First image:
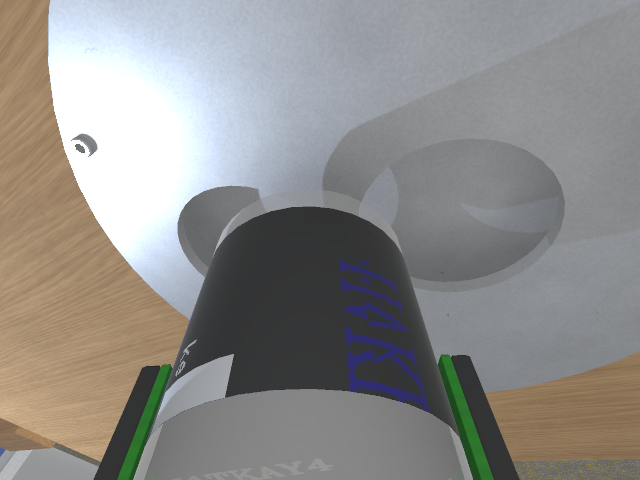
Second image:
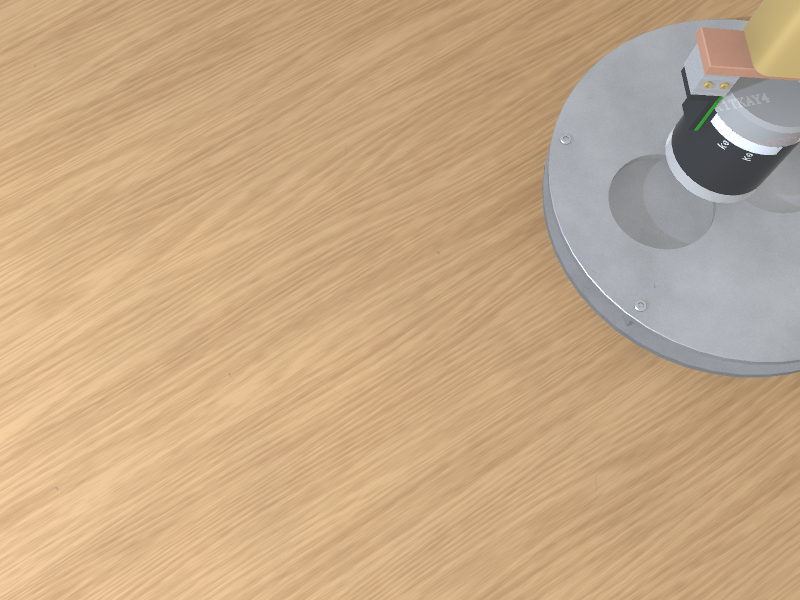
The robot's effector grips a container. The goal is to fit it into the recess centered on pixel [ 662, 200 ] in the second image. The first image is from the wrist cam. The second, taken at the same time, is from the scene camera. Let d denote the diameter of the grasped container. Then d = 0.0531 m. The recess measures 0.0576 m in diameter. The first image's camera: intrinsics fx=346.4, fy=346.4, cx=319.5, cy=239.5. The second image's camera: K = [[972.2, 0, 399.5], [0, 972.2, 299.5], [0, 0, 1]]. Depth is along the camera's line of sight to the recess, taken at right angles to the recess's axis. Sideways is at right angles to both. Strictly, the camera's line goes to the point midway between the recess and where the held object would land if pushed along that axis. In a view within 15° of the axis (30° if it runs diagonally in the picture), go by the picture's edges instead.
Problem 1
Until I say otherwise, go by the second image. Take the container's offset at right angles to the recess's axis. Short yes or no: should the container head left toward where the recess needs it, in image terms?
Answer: Yes
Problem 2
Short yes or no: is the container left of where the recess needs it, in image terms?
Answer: No
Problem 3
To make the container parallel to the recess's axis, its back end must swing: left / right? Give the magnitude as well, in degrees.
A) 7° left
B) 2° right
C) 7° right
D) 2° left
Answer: A
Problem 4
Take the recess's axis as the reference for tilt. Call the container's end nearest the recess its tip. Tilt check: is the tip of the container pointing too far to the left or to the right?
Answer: left
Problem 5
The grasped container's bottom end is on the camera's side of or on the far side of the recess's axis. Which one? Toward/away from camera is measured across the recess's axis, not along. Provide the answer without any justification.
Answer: Far side
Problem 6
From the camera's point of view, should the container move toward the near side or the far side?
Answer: Toward the near side.
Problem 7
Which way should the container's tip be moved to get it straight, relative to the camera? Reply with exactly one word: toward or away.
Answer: away
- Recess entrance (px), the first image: [254, 253]
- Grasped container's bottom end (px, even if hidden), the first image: [309, 265]
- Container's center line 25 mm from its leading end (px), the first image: [308, 336]
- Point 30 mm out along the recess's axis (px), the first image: [223, 322]
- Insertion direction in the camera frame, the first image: [0.17, -0.66, 0.74]
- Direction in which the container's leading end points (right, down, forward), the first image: [-0.01, -0.61, 0.79]
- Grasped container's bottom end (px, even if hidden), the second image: [711, 162]
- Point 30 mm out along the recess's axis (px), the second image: [676, 173]
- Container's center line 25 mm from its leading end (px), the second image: [733, 134]
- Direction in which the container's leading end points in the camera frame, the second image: [-0.17, 0.43, 0.89]
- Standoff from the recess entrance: 16.1 mm
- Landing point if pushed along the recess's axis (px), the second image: [702, 177]
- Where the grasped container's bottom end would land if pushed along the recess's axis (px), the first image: [318, 230]
